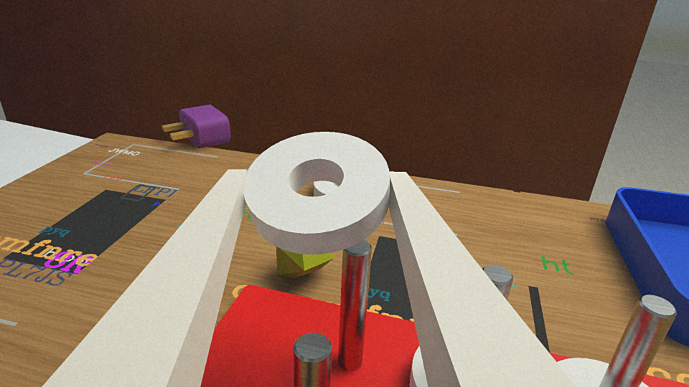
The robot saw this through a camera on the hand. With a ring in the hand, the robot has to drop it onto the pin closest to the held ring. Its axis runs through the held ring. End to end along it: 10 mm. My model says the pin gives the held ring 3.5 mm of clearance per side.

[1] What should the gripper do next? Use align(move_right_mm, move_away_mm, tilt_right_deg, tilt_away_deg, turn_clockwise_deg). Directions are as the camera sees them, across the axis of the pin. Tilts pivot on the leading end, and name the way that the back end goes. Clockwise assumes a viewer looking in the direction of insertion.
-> align(13.8, 3.3, 6, 16, 0)
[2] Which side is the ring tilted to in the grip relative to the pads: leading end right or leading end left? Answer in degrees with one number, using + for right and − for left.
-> +7
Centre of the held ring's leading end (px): (319, 199)
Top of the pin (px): (357, 245)
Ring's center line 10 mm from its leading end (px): (316, 177)
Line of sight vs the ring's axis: 45°
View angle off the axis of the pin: 55°
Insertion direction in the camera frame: [-0.04, 0.87, 0.49]
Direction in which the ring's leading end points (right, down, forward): [0.07, 0.70, 0.71]
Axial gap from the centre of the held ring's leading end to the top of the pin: 21 mm
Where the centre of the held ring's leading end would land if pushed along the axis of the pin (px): (318, 249)
